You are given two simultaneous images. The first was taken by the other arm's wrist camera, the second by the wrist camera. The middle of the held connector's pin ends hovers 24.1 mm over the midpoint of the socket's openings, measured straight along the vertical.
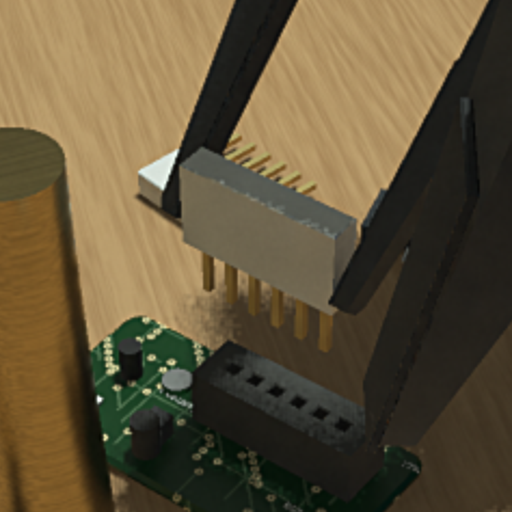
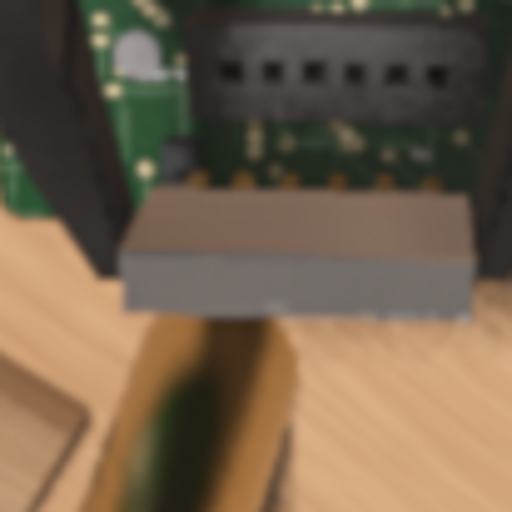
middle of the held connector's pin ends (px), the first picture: (265, 318)
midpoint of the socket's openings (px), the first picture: (287, 396)
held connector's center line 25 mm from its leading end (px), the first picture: (266, 208)
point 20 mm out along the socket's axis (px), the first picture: (289, 316)
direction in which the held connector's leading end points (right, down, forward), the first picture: [0.06, 0.63, 0.78]
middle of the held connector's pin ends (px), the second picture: (315, 181)
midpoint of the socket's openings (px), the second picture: (334, 74)
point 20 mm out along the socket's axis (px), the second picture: (322, 113)
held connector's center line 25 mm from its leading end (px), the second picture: (298, 271)
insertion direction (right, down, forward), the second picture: [0.09, -0.40, 0.91]
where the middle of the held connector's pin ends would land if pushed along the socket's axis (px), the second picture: (331, 125)
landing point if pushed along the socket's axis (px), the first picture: (264, 414)
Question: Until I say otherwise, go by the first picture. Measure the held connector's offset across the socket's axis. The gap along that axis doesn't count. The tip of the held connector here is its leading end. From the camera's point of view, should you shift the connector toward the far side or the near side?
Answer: The far side
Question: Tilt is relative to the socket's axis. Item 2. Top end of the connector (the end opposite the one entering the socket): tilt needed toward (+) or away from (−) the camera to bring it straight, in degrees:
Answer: -2°
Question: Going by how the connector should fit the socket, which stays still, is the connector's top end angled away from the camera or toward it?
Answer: The top end is angled 2 degrees toward the camera.
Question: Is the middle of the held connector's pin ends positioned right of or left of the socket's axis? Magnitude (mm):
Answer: left, 4 mm
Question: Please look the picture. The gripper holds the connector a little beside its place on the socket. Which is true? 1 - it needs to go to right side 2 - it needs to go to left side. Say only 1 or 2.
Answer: 1
